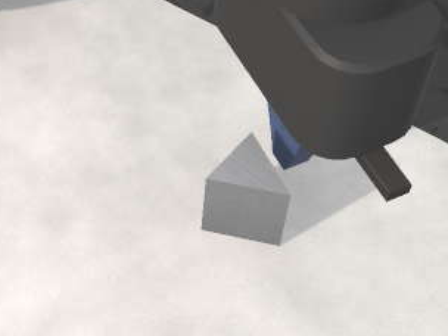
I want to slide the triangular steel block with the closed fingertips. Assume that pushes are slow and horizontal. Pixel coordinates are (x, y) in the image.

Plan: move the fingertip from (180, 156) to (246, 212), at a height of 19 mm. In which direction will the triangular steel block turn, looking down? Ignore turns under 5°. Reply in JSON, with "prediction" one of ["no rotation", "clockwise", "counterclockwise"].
{"prediction": "counterclockwise"}
